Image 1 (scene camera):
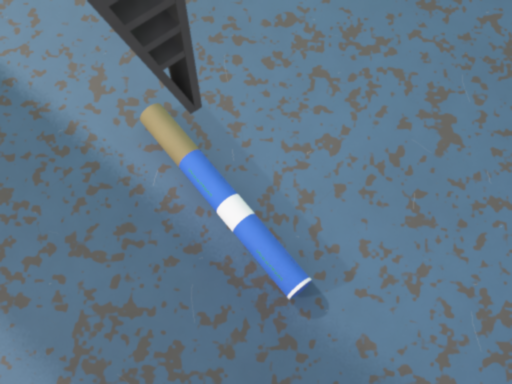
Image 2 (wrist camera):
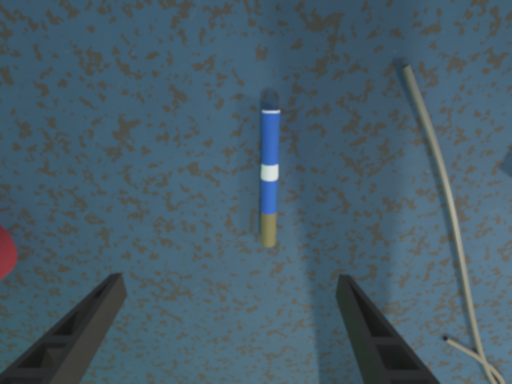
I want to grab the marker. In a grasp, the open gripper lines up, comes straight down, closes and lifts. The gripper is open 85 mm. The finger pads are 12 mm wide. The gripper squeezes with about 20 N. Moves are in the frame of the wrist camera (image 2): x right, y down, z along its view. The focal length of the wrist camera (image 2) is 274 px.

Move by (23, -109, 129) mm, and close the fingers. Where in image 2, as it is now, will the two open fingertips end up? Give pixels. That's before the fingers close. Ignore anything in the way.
(221, 108) and (319, 109)

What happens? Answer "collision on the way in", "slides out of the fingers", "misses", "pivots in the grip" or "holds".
holds
